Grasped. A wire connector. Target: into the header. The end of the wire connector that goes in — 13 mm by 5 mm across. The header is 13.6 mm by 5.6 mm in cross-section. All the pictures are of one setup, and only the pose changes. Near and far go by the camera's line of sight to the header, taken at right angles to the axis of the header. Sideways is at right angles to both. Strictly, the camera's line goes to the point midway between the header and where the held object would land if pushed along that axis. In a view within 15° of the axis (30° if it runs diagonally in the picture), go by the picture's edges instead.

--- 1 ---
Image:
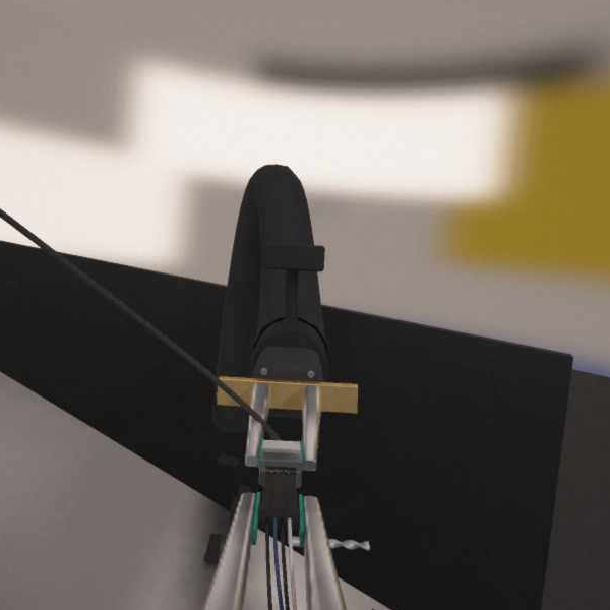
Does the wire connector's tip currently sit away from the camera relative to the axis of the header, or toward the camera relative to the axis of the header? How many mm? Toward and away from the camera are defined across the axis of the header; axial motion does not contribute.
0.0 mm
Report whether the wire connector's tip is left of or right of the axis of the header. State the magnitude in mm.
0.0 mm
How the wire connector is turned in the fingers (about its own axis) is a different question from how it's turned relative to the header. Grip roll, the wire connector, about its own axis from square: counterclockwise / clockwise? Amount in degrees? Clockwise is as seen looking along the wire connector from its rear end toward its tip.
0.0°
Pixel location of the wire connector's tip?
(280, 479)
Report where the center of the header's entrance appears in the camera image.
(280, 473)
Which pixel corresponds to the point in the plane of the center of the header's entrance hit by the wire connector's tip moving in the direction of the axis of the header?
(280, 473)
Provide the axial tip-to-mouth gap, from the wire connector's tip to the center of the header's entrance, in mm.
5.6

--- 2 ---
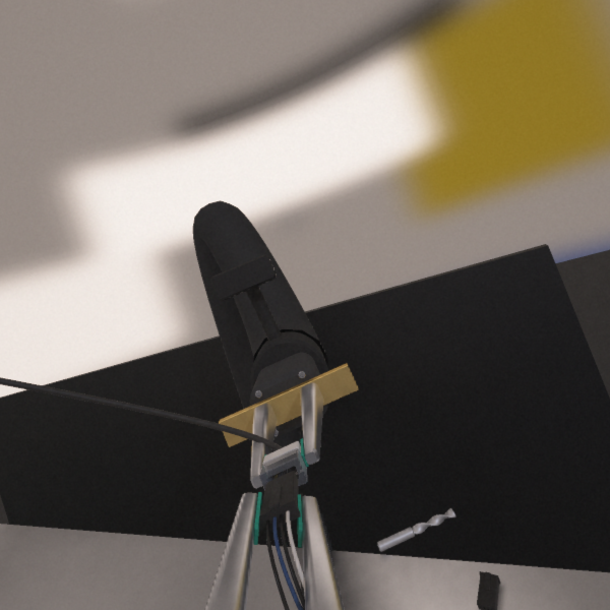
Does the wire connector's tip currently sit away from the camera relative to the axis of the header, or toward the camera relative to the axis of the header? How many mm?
0.1 mm away
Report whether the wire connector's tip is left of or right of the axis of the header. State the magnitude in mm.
0.1 mm left
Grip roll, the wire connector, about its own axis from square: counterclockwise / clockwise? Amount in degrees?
26.1° counterclockwise
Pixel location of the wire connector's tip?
(282, 482)
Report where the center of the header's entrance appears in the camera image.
(283, 478)
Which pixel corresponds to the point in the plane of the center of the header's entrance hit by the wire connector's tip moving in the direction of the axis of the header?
(283, 478)
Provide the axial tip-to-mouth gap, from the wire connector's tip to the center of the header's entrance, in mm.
3.3

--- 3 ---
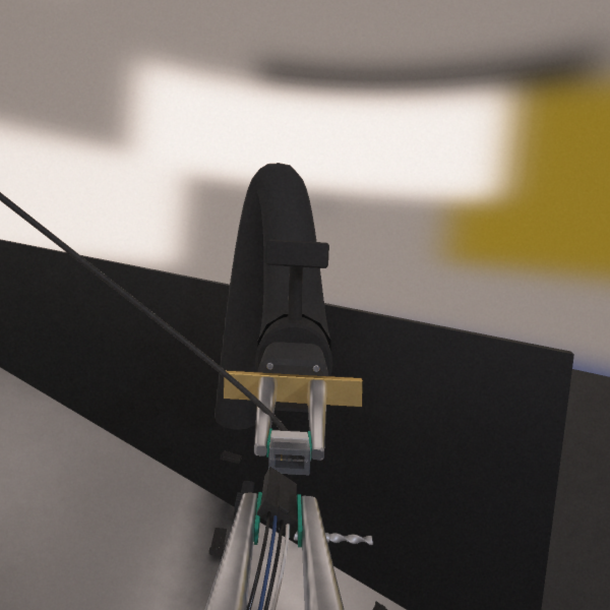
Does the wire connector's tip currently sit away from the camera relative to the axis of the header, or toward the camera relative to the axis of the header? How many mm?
3.5 mm away
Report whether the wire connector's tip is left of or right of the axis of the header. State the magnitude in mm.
4.0 mm left
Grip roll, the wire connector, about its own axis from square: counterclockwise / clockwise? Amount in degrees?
28.5° clockwise
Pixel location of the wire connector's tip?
(280, 480)
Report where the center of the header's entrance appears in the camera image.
(289, 461)
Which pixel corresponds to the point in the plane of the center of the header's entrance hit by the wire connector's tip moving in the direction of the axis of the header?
(280, 469)
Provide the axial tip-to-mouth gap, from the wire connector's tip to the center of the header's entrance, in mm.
9.3

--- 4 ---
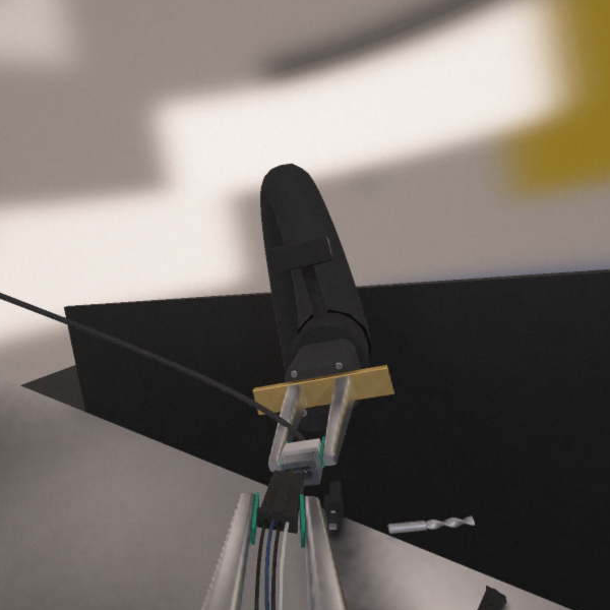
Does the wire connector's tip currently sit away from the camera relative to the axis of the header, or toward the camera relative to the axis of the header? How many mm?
2.8 mm toward
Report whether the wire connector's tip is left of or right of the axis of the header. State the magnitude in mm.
2.8 mm left
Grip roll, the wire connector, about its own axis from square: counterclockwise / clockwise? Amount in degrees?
0.5° counterclockwise
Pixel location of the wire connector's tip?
(288, 477)
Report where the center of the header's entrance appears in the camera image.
(297, 474)
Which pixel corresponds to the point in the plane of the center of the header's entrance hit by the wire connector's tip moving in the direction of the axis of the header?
(293, 465)
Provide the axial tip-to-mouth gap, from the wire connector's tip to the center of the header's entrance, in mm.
10.8

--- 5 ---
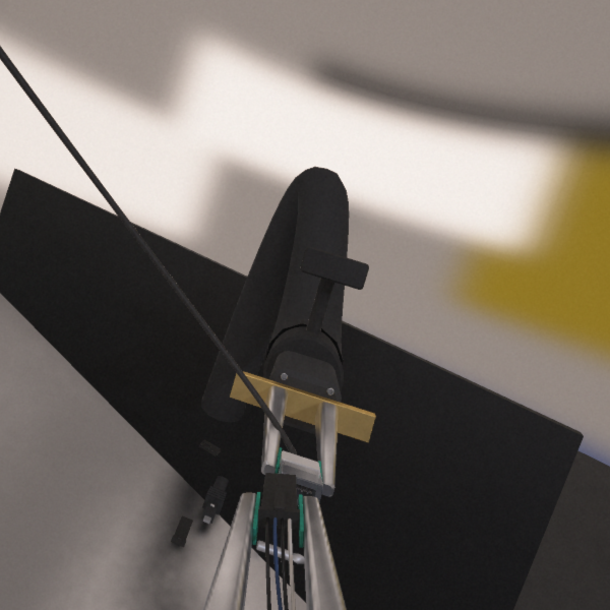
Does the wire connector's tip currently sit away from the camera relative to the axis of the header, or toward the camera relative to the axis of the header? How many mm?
4.9 mm toward
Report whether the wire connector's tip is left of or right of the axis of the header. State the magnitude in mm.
7.8 mm left
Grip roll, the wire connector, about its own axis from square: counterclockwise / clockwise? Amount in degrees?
1.2° clockwise
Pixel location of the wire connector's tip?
(280, 479)
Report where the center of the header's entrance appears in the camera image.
(299, 492)
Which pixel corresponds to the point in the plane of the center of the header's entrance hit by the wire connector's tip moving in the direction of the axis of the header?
(280, 479)
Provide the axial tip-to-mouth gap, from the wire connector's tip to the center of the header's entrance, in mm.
0.2

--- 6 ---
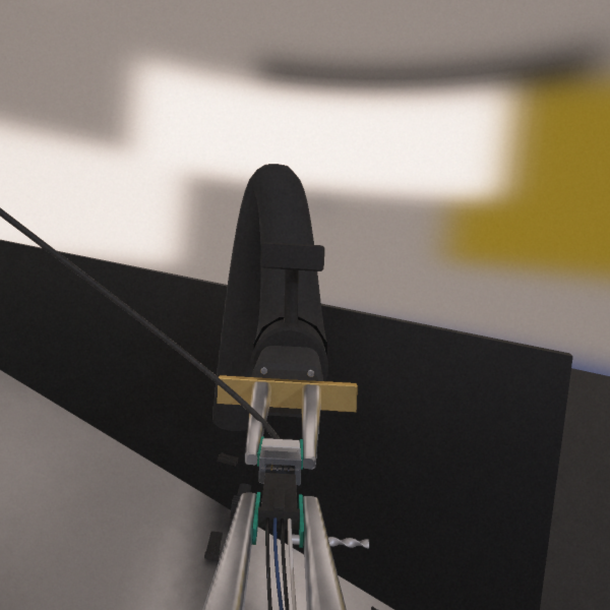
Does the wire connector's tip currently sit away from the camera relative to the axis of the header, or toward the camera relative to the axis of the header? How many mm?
0.0 mm
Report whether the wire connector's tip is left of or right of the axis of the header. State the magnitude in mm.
0.3 mm right
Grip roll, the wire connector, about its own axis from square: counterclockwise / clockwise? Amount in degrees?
0.0°
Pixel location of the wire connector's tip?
(280, 479)
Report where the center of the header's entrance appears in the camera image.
(279, 471)
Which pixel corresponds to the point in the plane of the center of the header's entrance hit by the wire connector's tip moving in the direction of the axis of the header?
(280, 471)
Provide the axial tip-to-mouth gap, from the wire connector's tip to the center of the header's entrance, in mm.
7.1

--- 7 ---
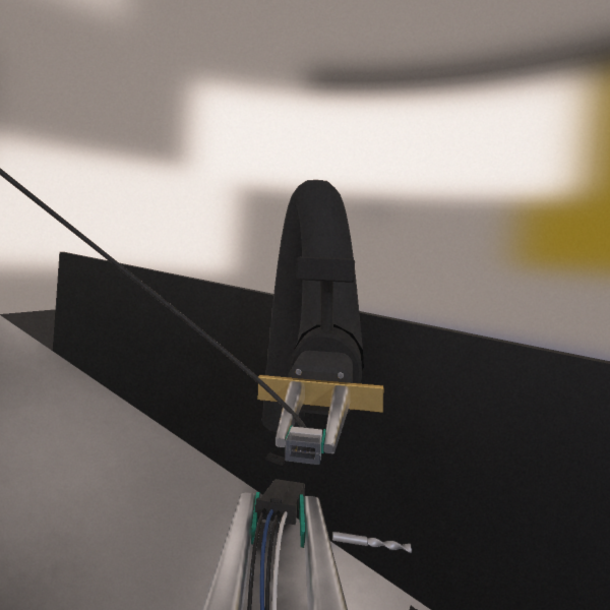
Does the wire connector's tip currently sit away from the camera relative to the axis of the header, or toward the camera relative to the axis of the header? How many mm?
0.5 mm toward
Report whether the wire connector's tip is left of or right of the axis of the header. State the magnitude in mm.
1.4 mm left
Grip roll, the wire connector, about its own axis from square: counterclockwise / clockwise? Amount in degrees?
1.6° clockwise
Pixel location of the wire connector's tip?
(289, 487)
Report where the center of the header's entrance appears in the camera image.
(302, 452)
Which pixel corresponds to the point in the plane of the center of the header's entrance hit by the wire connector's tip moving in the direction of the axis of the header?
(300, 450)
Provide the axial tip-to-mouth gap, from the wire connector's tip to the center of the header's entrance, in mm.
41.2

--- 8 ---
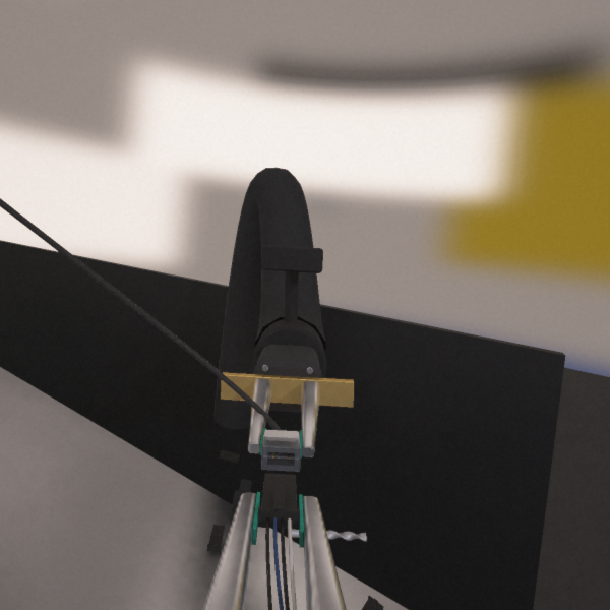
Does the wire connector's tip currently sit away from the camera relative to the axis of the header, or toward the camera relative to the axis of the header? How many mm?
0.0 mm
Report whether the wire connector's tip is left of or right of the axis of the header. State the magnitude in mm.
0.0 mm
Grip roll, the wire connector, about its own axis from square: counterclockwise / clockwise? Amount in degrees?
0.0°
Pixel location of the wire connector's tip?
(280, 479)
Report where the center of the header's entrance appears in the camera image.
(280, 459)
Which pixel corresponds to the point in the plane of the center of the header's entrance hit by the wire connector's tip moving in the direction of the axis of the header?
(280, 458)
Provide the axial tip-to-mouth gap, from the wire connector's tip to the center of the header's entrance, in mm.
20.3
